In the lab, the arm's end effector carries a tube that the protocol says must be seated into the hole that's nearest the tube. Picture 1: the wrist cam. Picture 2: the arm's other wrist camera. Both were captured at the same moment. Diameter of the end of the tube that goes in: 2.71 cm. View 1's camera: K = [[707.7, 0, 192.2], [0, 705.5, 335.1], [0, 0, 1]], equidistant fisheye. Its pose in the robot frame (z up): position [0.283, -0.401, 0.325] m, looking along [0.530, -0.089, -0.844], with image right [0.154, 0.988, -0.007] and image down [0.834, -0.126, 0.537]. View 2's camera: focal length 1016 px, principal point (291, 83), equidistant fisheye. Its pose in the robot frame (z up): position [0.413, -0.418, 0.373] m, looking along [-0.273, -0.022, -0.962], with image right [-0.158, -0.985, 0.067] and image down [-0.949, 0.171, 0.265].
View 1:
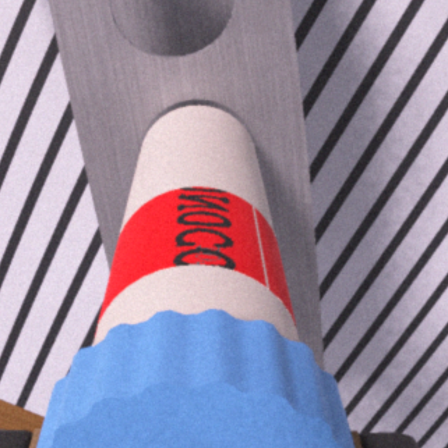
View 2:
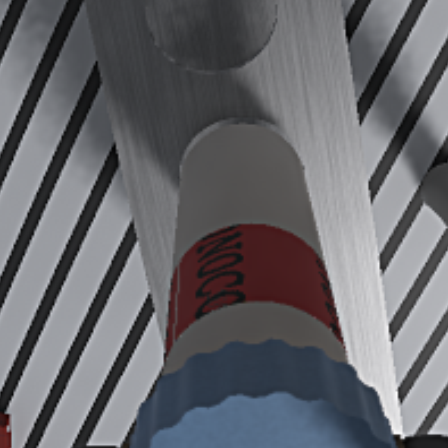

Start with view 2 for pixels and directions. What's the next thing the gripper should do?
It's lined up and straight, so slide it straight in.
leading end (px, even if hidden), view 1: (197, 159)
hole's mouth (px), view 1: (198, 155)
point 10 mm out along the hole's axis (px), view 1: (198, 169)
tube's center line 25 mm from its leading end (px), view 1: (197, 197)
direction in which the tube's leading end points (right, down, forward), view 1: [0.01, -0.54, 0.84]
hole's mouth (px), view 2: (242, 177)
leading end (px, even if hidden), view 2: (242, 181)
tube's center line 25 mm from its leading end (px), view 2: (245, 226)
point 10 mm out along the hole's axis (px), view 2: (243, 193)
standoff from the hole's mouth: 2.8 mm
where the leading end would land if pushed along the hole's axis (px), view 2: (242, 176)
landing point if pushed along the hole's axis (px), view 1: (198, 156)
